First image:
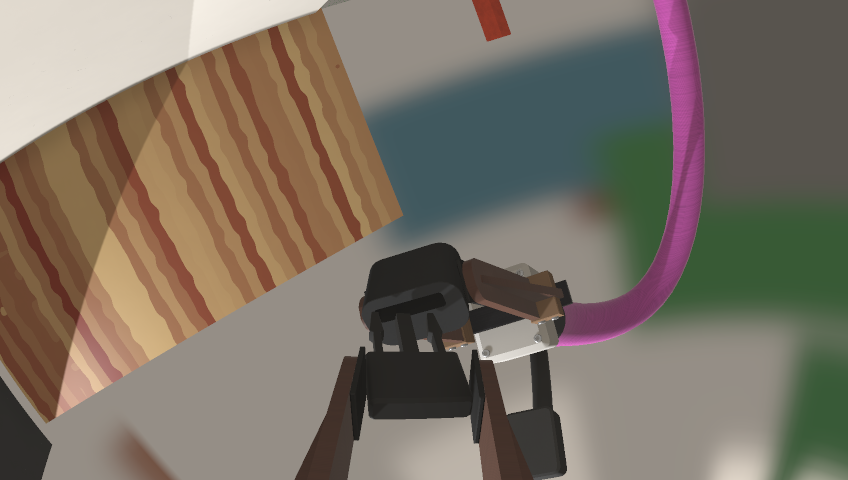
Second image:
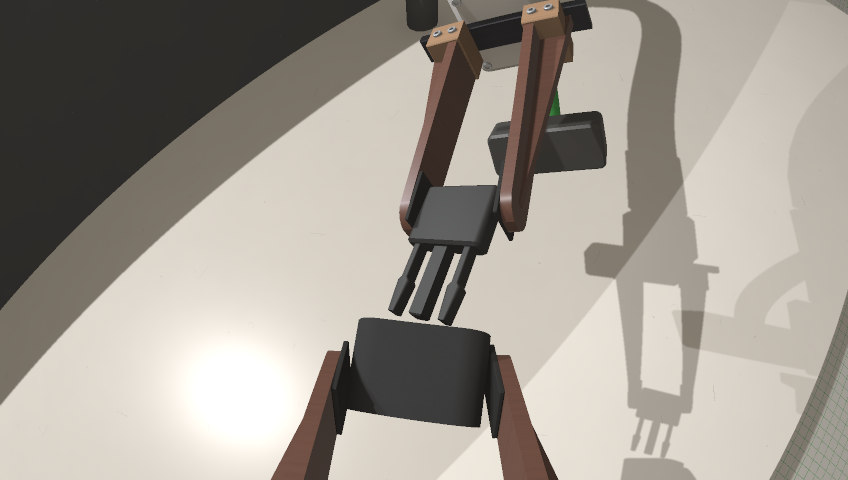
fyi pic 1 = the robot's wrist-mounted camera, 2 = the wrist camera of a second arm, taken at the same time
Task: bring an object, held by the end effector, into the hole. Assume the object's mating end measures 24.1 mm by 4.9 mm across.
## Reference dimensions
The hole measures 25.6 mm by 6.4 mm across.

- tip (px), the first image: (402, 318)
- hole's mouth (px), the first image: (409, 308)
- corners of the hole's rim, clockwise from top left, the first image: (373, 310), (441, 291), (447, 305), (380, 323)
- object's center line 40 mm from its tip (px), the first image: (419, 395)
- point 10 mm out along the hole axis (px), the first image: (408, 327)
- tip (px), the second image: (418, 317)
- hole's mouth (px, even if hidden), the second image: (425, 333)
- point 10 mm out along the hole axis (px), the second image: (429, 300)
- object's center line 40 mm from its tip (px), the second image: (461, 206)
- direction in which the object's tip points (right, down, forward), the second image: [-0.34, 0.86, -0.39]
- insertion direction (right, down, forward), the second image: [-0.13, 0.92, -0.36]
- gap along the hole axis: 4.4 mm
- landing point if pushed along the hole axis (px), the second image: (416, 332)
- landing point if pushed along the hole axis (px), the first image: (402, 310)
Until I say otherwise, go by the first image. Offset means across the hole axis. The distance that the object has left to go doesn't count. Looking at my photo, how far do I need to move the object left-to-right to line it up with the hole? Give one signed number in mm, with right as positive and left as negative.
+2.4 mm
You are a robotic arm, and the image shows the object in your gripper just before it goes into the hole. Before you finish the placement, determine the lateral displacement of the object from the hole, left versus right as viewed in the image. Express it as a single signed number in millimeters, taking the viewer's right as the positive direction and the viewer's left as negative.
-2.4 mm
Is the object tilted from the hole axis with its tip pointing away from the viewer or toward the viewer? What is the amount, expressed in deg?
away, 9°
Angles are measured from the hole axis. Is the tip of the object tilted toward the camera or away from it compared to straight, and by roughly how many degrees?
Away from the camera, 9°
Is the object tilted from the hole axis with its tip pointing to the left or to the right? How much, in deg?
left, 9°
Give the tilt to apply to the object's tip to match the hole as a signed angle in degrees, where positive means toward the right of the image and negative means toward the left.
+9°
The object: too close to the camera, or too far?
Too far
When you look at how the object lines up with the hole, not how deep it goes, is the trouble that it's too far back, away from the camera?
Yes
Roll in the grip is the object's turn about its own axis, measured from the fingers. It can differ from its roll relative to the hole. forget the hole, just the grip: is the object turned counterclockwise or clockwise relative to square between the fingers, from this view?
clockwise
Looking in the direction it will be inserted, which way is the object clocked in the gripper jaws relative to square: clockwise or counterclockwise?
Clockwise
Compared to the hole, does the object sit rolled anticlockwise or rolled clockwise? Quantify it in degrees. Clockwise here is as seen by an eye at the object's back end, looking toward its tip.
clockwise, 28°
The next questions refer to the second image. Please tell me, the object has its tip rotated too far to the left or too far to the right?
Too far to the left.
